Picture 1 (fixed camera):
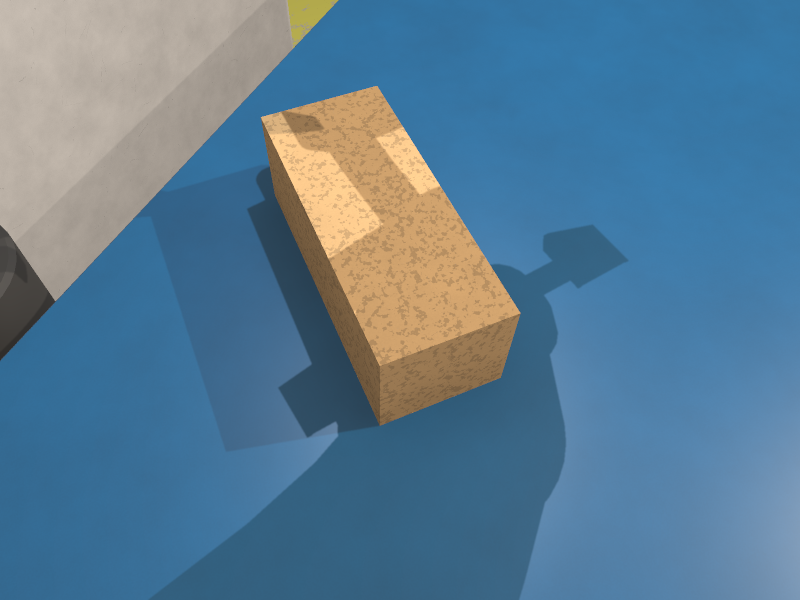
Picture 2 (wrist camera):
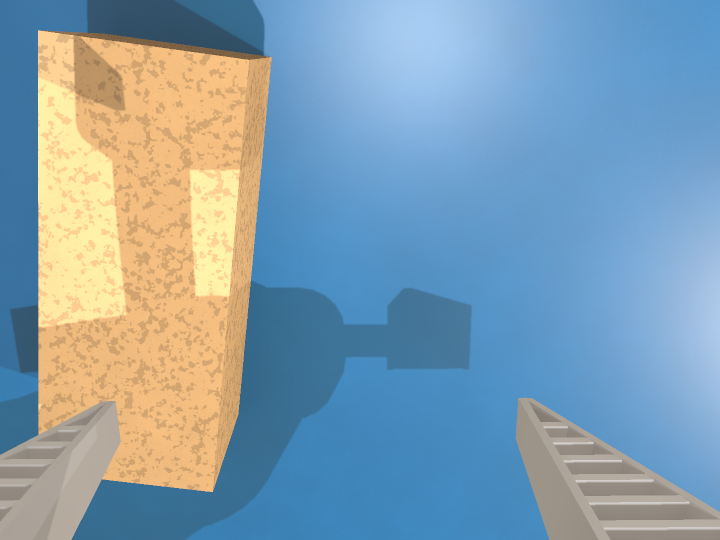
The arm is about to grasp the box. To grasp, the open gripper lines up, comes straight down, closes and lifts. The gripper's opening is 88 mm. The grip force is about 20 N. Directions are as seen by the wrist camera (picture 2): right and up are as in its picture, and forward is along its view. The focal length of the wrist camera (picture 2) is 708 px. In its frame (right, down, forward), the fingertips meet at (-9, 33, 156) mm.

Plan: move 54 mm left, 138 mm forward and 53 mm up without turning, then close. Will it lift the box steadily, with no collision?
No.
